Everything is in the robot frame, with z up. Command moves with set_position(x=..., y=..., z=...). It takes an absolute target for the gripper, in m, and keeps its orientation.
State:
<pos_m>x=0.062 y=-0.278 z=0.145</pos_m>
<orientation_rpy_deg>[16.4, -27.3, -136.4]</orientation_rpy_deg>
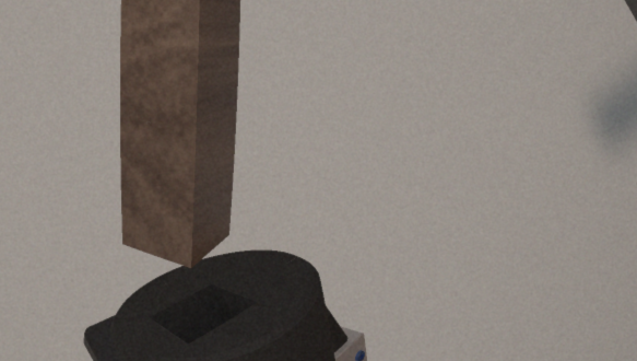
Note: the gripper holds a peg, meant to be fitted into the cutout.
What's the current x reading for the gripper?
0.062 m
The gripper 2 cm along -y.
set_position(x=0.062, y=-0.298, z=0.145)
